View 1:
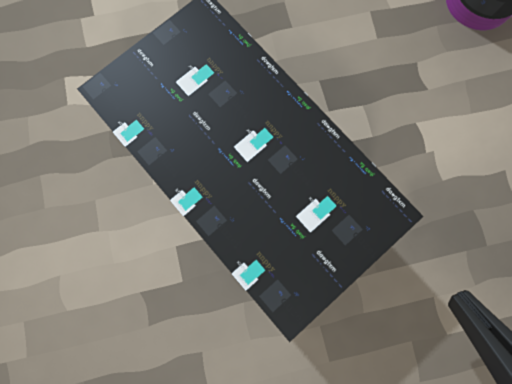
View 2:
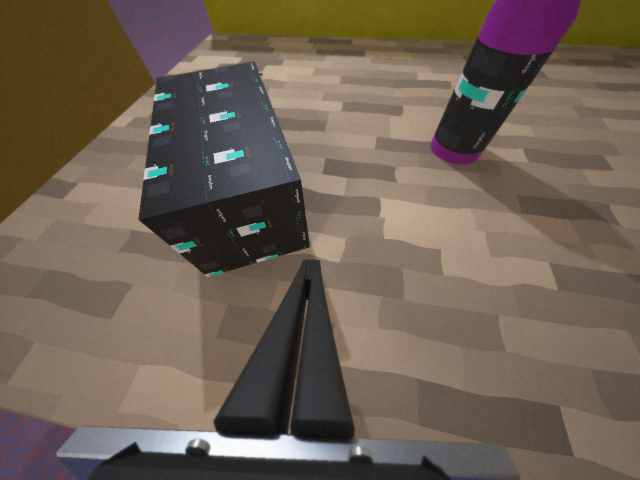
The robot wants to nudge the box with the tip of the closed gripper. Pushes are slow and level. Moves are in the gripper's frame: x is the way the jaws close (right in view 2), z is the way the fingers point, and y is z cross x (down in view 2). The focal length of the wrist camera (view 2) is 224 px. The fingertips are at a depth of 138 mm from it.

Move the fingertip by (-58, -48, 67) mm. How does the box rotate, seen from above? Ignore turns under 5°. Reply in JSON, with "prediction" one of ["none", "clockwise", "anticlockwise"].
{"prediction": "none"}

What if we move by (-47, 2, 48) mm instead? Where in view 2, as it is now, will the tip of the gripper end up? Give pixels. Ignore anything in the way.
(259, 240)

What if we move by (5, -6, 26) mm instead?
(321, 242)

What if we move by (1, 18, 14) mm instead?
(314, 281)

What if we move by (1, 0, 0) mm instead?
(313, 268)

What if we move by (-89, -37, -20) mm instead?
(123, 219)

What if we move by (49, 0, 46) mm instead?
(377, 240)

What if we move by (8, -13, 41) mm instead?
(326, 226)

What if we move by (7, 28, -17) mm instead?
(322, 325)
